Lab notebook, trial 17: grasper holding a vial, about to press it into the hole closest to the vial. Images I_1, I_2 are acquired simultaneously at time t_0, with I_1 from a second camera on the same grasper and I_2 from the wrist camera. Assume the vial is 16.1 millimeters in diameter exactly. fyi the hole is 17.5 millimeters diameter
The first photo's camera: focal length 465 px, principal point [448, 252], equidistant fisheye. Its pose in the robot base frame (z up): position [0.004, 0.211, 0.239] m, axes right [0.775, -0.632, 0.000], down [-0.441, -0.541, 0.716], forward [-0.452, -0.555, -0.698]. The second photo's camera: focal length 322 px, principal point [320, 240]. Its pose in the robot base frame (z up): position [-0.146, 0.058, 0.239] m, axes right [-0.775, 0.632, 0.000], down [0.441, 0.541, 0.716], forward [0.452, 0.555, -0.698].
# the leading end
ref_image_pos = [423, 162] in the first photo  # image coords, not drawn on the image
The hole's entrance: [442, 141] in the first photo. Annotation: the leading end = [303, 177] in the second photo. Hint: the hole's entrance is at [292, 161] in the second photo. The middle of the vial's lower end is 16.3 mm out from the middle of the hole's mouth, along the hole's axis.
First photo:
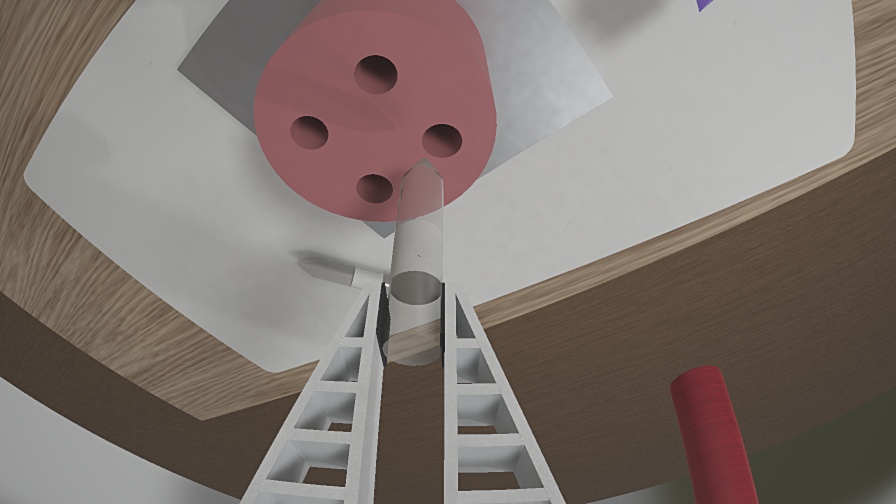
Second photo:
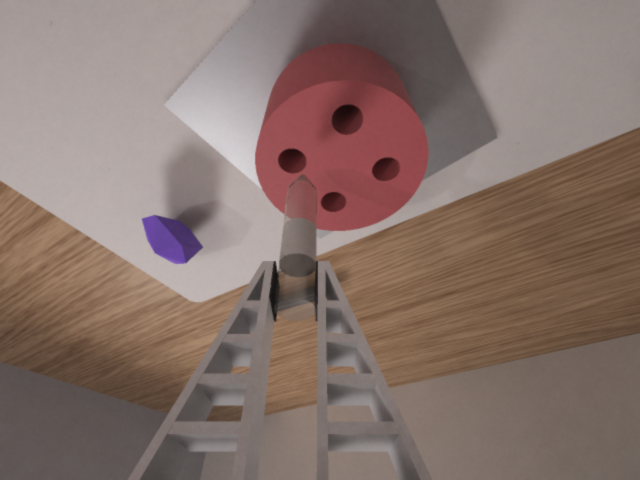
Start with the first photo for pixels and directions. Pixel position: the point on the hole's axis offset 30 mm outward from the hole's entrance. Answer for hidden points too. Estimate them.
[441, 183]
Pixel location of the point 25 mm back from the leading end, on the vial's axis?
[421, 201]
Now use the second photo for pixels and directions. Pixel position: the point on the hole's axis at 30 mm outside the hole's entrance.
[289, 191]
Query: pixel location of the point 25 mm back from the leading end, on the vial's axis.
[301, 205]
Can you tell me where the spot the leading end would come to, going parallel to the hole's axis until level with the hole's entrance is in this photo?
[304, 161]
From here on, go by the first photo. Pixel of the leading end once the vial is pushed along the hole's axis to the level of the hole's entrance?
[425, 140]
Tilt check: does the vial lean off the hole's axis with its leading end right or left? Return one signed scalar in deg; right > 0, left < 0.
0
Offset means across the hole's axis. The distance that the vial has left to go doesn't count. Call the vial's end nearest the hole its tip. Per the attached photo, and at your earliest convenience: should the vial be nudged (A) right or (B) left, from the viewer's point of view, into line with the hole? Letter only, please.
A
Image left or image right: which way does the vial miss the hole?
Image left
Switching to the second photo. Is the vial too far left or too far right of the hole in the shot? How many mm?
Right, 7.1 mm
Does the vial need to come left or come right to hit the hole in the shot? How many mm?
Left, 7.1 mm
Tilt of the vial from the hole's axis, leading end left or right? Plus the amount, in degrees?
0°
